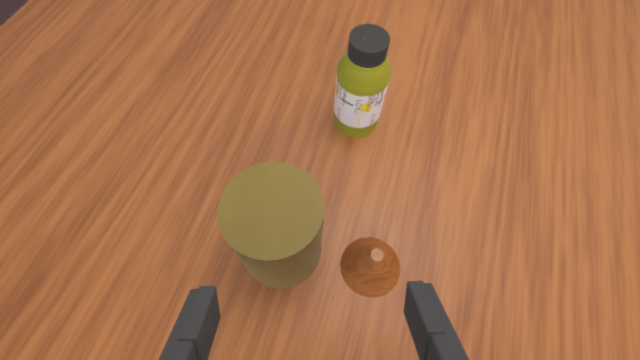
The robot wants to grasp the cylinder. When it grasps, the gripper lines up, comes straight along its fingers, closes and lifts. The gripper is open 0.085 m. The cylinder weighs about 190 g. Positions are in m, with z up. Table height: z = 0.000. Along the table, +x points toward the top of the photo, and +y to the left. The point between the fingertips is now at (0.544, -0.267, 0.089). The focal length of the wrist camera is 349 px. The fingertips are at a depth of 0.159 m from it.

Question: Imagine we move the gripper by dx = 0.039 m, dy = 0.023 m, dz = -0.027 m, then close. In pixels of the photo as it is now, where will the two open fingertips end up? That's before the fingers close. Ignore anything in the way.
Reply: (198, 236) and (346, 233)

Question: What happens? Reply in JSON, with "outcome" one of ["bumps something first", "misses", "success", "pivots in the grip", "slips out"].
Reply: {"outcome": "success"}
